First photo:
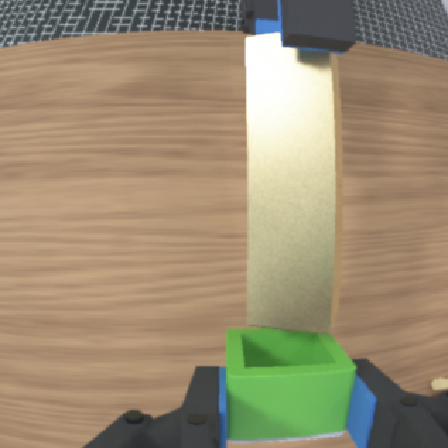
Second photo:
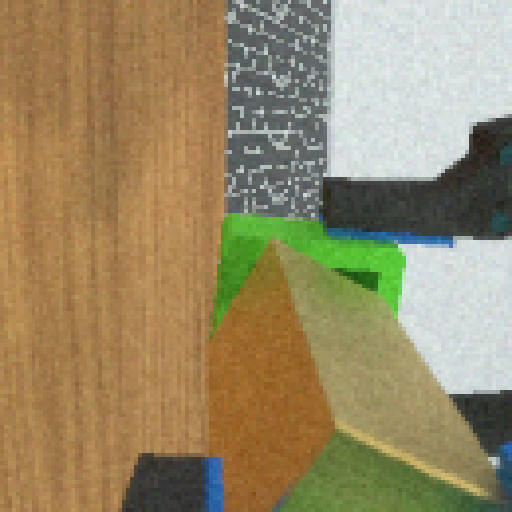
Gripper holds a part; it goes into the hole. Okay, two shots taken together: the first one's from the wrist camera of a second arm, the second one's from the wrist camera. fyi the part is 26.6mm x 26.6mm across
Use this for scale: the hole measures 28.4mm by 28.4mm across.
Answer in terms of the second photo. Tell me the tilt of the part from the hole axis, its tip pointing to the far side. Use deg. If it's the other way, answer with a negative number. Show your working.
Tip at (294, 321)
50 mm back along its center line: (324, 414)
If it were straight, that would be at (324, 414)
The difference has a component of 0.0 px to the far side
At about 5.68 px/mm, that's 0.0 / 5.68 = 0.0 mm
Its tail end leans asin(0.0 / 50) = 0° that way
Final answer: 0

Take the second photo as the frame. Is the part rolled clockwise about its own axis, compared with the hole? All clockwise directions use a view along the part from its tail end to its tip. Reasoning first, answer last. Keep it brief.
Across its tip, its midline runs from (263, 370) to (325, 269)
Matched to the hole, that would run from (287, 377) to (301, 262)
So it's rolled about 24° clockwise
Final answer: Yes

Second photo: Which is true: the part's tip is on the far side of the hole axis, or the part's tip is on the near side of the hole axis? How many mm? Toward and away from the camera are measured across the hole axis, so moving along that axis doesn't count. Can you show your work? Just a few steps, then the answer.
The second photo: tip at (294, 321), hole at (306, 329)
The first photo: tip at (296, 318), hole at (284, 347)
Let g be the gap along the axis, d the offset away from the second photo's camera, and s the offset to the right in the second photo
s ≈ -1.9 mm
In the second photo it looks -2.5 mm out along the axis: 0.33 g + 0.94 d + 0.01 s = -2.5
In the first photo it looks 10.4 mm out along the axis: 0.91 g - 0.23 d - 0.33 s = 10.4
Solving: g = 9.3 mm, d = -5.9 mm
Final answer: Near side, 5.9 mm

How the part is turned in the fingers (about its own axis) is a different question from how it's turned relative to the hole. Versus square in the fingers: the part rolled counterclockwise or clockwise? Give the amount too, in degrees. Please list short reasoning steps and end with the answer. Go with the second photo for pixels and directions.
Across its tip, its midline runs from (263, 370) to (325, 269)
Square in the fingers, that would run from (292, 377) to (295, 262)
So it's rolled about 29° clockwise
Final answer: Clockwise, 29°

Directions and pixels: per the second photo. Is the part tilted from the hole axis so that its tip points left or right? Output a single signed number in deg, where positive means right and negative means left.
0

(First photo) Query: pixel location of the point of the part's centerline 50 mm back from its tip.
(299, 170)

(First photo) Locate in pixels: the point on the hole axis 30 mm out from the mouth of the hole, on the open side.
(287, 261)

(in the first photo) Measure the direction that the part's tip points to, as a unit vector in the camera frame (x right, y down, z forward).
[0.00, 1.00, 0.03]

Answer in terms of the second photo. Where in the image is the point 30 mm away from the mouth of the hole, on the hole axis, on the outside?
(323, 378)

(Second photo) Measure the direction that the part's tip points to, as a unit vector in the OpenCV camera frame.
[0.01, -0.03, 1.00]

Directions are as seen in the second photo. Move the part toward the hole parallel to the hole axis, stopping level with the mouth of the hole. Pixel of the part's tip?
(290, 308)

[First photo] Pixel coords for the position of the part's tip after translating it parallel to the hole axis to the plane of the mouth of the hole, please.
(295, 342)
